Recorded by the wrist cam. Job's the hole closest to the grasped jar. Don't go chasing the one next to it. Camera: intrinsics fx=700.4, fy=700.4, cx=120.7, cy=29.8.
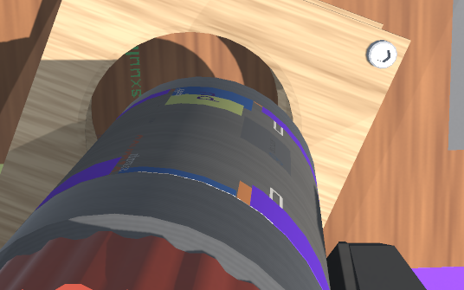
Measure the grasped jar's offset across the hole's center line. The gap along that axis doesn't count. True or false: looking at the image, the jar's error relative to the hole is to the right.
True
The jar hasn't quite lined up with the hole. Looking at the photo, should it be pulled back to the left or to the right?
It should be pulled back to the left.
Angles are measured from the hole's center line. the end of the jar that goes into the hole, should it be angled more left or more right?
left
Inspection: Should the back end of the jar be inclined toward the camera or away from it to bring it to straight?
The back end should be inclined 5.5° away from the camera.
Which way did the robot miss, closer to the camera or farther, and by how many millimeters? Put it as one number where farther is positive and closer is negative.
+4 mm
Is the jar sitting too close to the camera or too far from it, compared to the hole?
Too far
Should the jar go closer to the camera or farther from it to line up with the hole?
Closer
